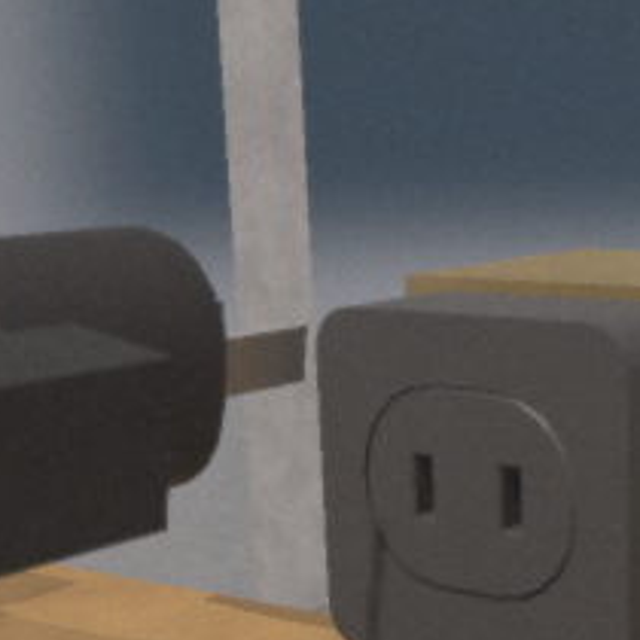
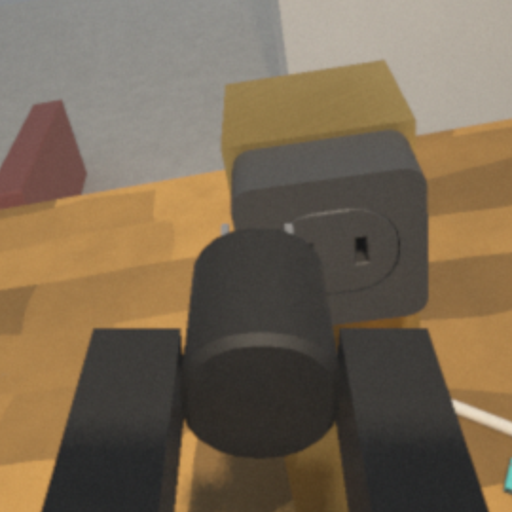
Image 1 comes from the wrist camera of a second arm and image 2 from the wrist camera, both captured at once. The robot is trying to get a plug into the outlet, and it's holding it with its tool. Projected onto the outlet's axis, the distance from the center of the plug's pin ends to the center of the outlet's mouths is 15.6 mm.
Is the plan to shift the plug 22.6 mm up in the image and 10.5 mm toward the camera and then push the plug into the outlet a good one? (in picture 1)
No. That move goes the wrong way. Twist the plug 9 degrees counterclockwise, as seen from its back end. Shift the plug 22.6 mm down in the image and 10.5 mm toward the camera. Then guide it straight in.
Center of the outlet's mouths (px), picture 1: (465, 493)
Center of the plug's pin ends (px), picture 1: (261, 338)
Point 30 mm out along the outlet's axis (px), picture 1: (287, 551)
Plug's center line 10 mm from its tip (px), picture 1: (195, 350)
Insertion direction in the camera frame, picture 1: [0.61, -0.23, 0.76]
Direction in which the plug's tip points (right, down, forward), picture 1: [0.61, -0.23, 0.76]
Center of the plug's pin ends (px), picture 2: (256, 235)
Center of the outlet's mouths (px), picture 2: (334, 254)
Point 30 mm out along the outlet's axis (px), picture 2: (351, 343)
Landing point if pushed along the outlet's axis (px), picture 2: (255, 196)
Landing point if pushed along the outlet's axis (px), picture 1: (353, 322)
